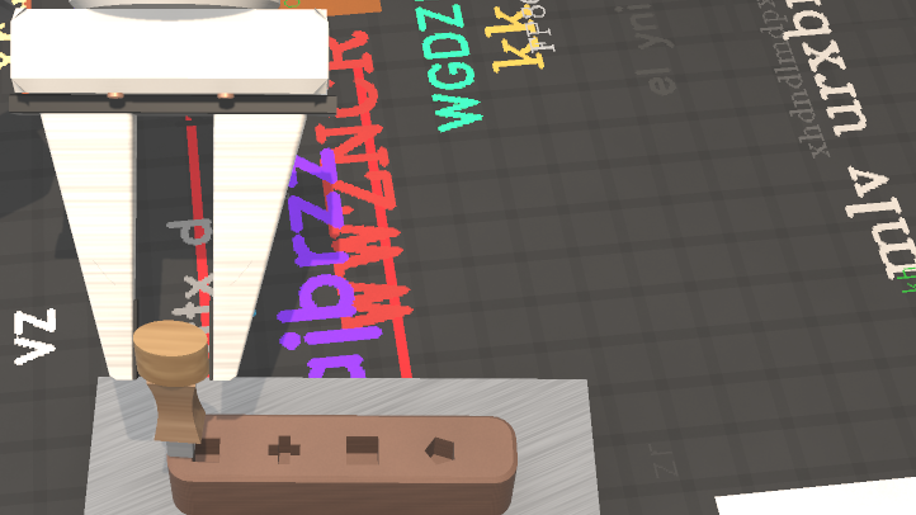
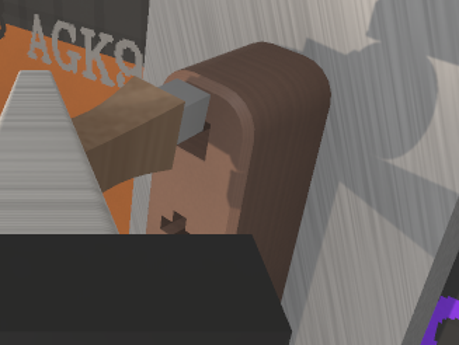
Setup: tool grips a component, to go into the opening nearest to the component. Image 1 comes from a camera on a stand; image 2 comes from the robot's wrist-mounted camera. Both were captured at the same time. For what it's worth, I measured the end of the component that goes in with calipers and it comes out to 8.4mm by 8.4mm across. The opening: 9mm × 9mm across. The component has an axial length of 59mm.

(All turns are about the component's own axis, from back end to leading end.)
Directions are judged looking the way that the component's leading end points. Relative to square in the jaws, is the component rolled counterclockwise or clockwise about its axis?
Clockwise
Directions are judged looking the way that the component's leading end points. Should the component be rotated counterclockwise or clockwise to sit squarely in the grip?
Counterclockwise
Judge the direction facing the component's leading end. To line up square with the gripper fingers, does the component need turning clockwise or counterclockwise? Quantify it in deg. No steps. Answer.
Clockwise, 4 degrees
